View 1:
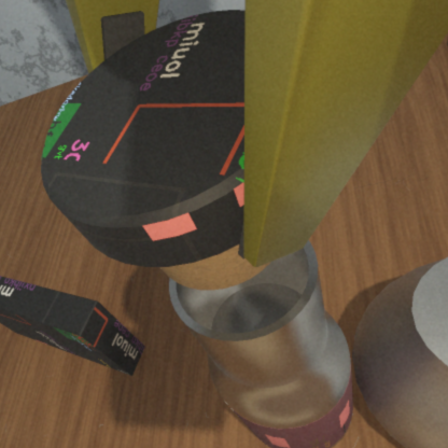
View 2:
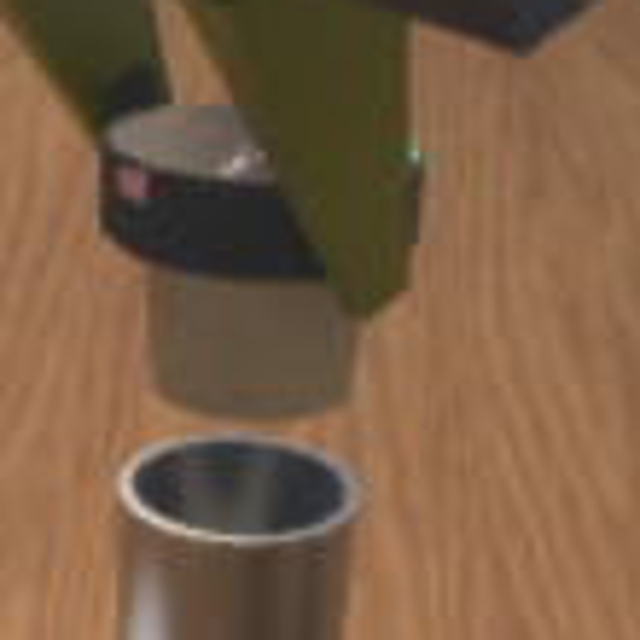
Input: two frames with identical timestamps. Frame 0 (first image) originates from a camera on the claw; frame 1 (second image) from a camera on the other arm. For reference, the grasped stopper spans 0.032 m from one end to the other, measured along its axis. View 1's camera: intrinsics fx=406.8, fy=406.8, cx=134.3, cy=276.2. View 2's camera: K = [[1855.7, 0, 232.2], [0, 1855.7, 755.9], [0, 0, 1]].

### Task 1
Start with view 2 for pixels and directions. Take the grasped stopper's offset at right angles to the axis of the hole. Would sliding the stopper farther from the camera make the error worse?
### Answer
No

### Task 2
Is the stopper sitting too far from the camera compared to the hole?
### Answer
No

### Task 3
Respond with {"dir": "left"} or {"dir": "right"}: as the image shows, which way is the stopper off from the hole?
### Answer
{"dir": "right"}

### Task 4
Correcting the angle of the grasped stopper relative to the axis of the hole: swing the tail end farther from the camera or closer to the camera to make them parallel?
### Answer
Closer

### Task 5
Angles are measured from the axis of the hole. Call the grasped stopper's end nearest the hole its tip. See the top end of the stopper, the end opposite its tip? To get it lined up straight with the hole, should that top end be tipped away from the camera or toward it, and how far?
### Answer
Toward the camera, 2 degrees.

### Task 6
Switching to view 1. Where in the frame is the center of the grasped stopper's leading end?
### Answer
[216, 230]

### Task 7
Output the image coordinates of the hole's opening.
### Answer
[237, 272]

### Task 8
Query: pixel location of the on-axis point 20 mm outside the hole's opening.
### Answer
[213, 218]

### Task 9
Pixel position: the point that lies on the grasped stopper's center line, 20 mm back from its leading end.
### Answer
[184, 161]

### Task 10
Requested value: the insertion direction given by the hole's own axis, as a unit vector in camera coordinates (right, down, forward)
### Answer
[0.42, 0.51, 0.75]

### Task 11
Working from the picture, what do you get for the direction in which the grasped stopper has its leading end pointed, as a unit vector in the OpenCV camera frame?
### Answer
[0.42, 0.48, 0.78]

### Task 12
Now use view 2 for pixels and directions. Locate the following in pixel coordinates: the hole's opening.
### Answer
[239, 485]

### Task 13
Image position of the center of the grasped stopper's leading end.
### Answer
[251, 384]

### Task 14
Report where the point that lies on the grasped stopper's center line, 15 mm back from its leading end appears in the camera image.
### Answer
[256, 272]

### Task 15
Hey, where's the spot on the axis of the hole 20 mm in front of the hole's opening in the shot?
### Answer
[247, 347]

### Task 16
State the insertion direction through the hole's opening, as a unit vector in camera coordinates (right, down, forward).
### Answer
[-0.05, 0.82, 0.57]

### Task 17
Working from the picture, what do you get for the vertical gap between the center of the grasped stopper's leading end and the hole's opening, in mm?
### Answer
15

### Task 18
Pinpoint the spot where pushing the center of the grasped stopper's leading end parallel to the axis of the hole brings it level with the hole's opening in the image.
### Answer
[244, 488]

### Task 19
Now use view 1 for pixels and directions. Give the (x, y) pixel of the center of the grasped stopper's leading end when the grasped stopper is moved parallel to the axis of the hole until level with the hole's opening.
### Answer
[234, 270]

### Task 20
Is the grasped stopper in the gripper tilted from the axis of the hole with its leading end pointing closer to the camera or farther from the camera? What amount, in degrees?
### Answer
2° farther

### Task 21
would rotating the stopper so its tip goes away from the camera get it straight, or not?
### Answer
no

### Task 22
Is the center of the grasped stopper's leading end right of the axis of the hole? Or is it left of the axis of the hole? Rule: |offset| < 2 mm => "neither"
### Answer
neither
